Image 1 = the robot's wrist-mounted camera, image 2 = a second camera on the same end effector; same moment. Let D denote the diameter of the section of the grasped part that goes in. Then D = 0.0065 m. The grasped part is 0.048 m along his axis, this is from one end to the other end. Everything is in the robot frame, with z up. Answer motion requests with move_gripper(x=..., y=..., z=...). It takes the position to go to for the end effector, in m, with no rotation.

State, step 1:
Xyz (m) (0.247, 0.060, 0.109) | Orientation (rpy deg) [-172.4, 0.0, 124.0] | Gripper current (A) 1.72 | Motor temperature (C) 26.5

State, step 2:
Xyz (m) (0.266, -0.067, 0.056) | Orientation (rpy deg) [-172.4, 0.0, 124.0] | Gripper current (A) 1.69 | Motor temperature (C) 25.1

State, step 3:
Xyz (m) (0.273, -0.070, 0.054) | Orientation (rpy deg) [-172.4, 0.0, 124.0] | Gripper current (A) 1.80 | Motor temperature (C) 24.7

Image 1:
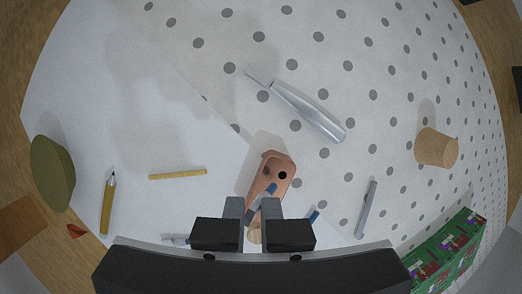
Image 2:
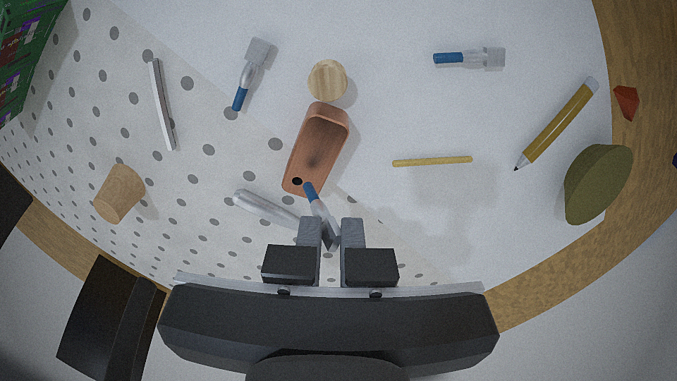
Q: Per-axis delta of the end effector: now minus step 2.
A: (0.007, -0.003, -0.002)

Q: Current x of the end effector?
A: 0.273

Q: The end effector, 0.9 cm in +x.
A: move_gripper(x=0.282, y=-0.070, z=0.054)

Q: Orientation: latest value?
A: [-172.4, 0.0, 124.0]

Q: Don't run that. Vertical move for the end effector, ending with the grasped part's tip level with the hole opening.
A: move_gripper(x=0.273, y=-0.070, z=0.044)
